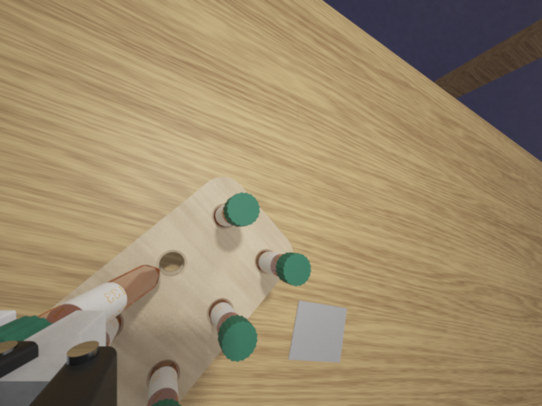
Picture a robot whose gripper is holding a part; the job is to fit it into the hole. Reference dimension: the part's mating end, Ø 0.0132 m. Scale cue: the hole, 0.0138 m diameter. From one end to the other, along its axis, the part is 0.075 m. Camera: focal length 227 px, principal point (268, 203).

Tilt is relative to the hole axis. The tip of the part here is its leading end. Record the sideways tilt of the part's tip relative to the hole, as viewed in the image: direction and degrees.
Right, 23.1°
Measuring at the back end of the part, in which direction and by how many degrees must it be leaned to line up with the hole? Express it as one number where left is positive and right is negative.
-23.1°
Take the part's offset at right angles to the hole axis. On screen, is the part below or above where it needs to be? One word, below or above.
below
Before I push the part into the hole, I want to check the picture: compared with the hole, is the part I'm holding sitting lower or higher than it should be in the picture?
lower
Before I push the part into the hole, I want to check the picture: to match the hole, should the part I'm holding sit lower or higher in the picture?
higher
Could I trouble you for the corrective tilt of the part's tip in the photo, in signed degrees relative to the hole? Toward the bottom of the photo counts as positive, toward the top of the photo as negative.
+8.3°
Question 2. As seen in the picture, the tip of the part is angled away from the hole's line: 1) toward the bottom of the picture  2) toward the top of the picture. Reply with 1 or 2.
2
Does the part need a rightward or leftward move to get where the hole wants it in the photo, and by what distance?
Rightward, 7.4 mm
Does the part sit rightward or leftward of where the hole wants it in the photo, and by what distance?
Leftward, 7.4 mm
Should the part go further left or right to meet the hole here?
right
